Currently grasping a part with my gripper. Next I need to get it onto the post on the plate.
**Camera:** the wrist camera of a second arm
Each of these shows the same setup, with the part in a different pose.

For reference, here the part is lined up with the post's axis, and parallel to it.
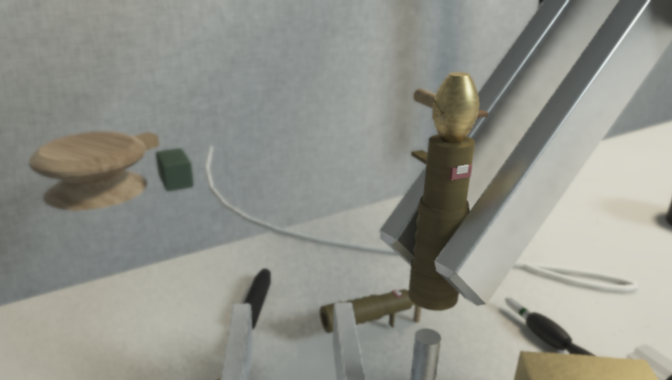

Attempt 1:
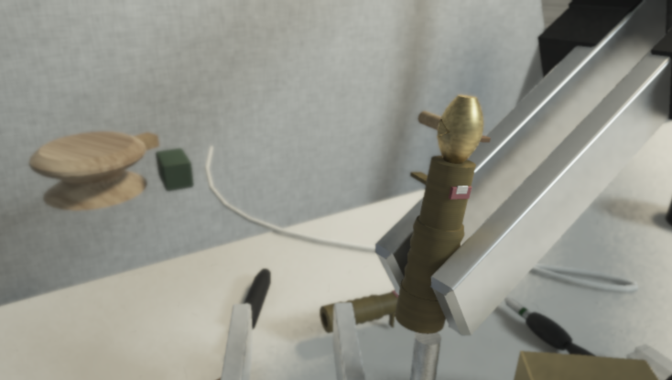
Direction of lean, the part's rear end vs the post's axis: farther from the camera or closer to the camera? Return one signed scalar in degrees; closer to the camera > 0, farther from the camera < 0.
-7
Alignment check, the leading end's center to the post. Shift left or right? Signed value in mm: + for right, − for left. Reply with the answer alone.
2.4
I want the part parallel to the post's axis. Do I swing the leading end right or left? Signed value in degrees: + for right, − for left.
5
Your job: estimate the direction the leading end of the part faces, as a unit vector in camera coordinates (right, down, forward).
[-0.09, 0.92, 0.37]
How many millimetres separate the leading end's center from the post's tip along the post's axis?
7.7 mm

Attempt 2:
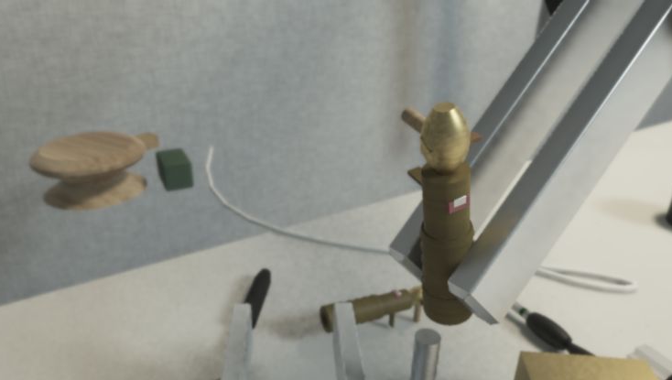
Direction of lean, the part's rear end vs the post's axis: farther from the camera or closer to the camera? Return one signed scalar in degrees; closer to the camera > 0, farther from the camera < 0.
13
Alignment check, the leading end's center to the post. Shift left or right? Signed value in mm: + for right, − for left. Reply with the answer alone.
-3.6
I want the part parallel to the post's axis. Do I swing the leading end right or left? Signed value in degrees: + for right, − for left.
-6
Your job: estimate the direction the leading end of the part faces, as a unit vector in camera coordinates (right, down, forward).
[0.19, 0.78, 0.60]
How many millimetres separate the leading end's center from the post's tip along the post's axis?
9.9 mm

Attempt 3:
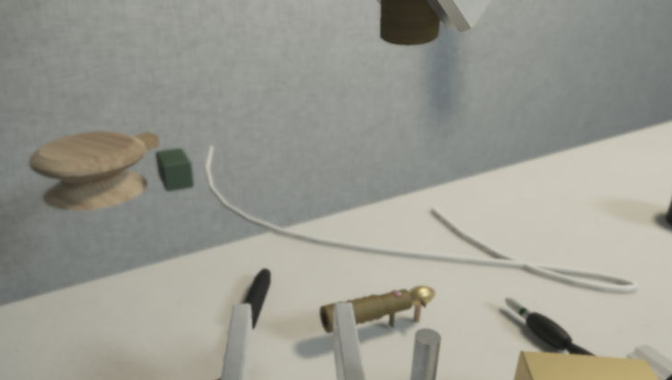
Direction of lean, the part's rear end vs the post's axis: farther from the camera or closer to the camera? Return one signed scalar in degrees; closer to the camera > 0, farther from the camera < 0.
11
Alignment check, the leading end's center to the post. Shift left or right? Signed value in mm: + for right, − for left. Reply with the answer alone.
10.0
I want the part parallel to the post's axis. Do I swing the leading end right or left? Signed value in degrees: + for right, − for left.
0
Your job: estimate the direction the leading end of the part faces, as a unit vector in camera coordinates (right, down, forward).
[0.07, 0.79, 0.60]
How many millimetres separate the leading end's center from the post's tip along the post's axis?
68.0 mm

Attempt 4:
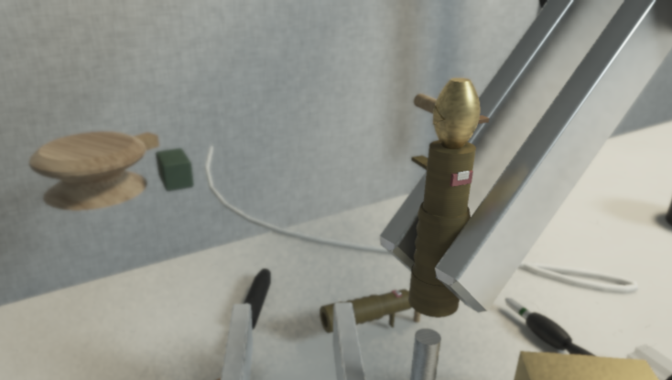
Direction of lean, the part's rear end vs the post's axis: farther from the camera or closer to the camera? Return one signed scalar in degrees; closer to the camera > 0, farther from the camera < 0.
0
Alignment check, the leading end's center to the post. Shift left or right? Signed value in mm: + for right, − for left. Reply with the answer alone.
-0.3
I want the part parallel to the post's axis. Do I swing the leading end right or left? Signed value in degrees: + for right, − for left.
0
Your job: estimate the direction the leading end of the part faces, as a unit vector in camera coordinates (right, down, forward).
[0.02, 0.89, 0.45]
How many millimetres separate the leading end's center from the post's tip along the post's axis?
10.8 mm

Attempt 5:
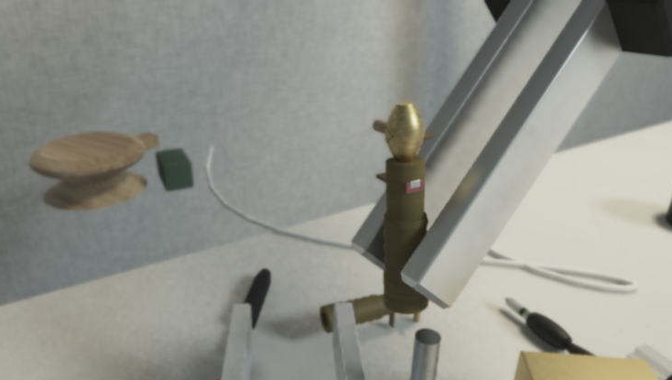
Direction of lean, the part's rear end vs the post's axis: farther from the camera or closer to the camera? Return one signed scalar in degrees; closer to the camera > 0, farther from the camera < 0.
-5
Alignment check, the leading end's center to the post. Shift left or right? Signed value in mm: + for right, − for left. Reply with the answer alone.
6.1
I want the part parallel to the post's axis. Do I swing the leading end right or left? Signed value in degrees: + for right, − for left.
-5
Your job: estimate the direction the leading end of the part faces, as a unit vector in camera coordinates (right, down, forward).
[0.08, 0.93, 0.36]
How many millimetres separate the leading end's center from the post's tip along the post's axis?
2.7 mm

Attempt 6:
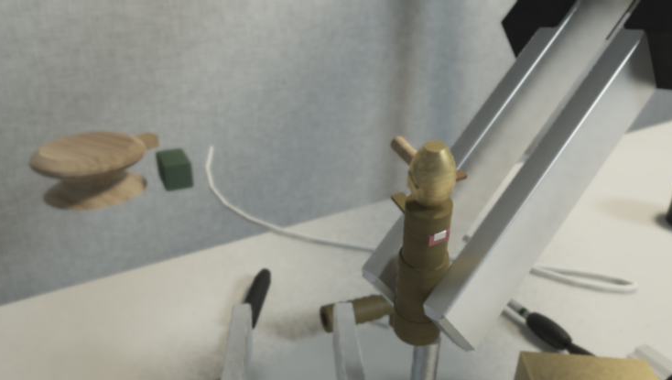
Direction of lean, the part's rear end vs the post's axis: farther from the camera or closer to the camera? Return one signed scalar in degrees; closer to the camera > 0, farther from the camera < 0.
14
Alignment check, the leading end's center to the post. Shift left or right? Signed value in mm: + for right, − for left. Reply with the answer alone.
2.8
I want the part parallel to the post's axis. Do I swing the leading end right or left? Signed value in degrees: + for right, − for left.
0
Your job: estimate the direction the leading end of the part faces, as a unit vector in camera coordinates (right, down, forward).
[0.09, 0.76, 0.65]
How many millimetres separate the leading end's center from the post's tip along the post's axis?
3.6 mm

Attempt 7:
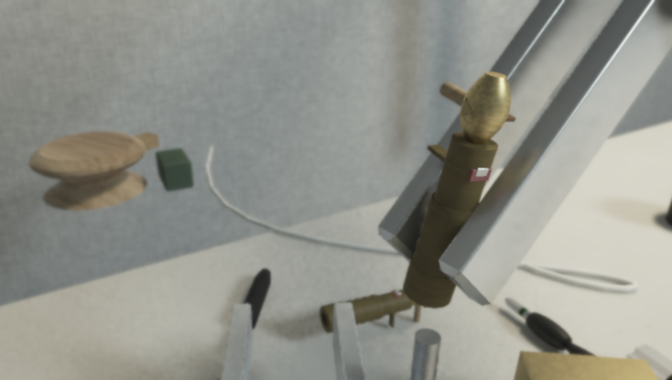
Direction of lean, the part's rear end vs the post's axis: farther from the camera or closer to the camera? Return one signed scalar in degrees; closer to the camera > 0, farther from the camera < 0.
1
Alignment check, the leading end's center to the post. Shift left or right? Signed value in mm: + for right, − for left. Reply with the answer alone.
1.4
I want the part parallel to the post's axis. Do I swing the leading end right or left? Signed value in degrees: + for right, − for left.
9
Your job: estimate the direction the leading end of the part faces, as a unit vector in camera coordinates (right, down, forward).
[-0.12, 0.86, 0.50]
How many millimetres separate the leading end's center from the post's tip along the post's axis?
12.5 mm
